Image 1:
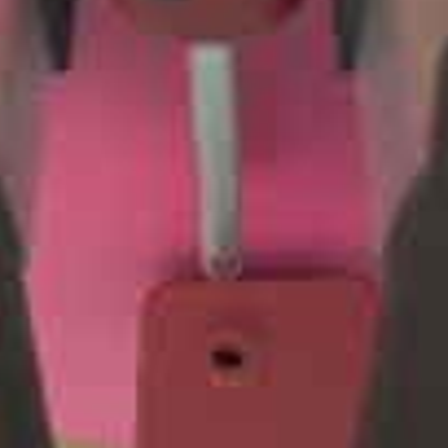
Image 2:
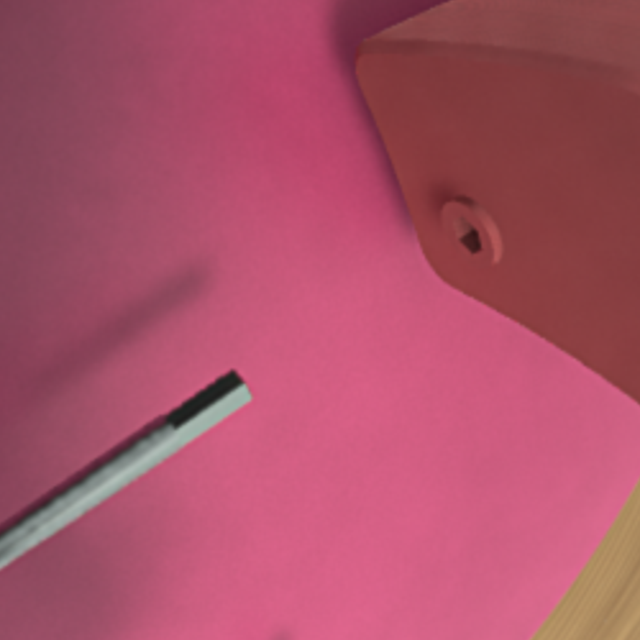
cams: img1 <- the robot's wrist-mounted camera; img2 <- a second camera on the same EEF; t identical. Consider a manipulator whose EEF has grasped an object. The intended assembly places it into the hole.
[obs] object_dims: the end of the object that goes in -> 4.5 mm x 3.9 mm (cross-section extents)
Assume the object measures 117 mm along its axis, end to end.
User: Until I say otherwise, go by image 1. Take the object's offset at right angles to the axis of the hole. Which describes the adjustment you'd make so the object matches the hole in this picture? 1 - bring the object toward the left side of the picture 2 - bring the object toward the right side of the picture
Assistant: 2
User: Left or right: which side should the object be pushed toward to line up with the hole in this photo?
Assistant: right
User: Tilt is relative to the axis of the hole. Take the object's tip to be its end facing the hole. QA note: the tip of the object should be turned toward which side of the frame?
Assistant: Left
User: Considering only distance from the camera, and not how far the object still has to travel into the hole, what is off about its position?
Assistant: It is too far from the camera
